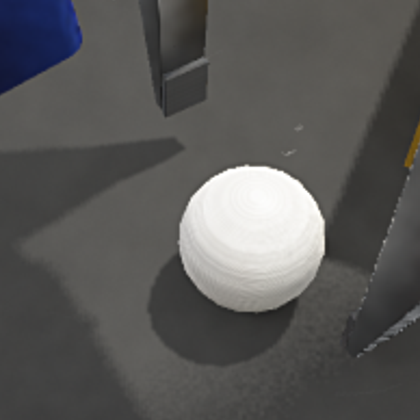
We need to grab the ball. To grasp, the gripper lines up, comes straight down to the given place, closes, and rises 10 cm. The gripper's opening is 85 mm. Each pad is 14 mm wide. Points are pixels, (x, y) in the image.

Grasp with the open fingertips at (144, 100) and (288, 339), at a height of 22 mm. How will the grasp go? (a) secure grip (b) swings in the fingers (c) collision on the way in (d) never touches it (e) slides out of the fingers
a
